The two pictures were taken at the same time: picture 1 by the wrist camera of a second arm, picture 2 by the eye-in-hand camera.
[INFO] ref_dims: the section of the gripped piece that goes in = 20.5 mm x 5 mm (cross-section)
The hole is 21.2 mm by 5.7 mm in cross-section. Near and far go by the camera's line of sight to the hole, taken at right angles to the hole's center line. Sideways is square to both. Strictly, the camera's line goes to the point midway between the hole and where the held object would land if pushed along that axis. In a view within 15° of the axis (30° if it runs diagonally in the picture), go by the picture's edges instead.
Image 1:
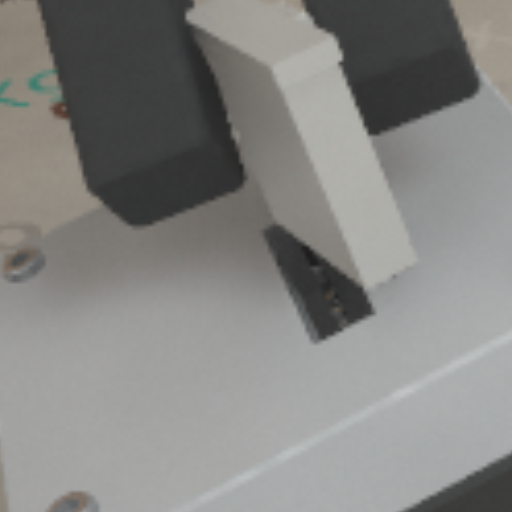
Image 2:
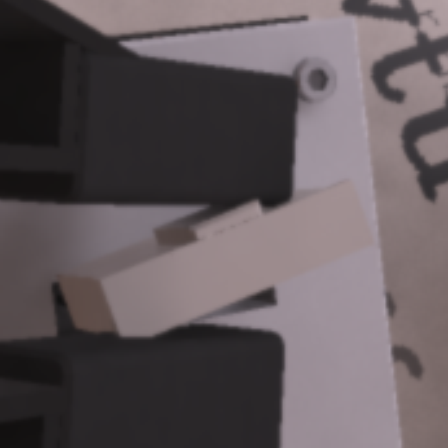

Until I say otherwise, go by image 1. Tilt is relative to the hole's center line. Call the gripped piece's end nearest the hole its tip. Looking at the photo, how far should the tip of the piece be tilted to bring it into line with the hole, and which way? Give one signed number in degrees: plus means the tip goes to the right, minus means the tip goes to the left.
5°
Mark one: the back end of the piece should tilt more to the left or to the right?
left
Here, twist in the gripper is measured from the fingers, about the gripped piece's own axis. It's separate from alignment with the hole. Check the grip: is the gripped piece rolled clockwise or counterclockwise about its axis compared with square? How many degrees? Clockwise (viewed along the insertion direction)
23 deg counterclockwise
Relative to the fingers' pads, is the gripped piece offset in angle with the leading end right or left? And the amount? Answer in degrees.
3 deg left
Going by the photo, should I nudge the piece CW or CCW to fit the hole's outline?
Nudge it 12° CW.
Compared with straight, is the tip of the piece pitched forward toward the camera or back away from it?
The tip is pitched forward toward the camera.
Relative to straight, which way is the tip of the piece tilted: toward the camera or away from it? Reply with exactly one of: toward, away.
toward
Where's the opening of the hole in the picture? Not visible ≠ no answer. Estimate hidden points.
[315, 269]
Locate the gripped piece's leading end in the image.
[344, 243]
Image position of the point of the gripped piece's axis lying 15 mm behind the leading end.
[279, 90]
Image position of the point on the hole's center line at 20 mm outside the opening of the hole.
[207, 81]
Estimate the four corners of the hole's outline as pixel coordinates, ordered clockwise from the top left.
[261, 230], [317, 201], [375, 312], [313, 345]
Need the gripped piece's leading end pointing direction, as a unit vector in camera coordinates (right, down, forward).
[0.27, 0.80, 0.53]
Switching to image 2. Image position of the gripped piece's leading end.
[171, 258]
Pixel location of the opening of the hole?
[167, 294]
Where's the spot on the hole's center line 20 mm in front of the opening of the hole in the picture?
[258, 320]
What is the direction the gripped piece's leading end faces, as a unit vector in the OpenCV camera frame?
[-0.34, 0.07, 0.94]
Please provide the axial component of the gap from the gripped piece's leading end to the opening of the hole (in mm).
1
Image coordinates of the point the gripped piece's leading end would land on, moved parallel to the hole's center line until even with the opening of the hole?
[166, 257]
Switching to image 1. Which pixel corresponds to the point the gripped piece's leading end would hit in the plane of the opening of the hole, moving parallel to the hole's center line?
[350, 253]
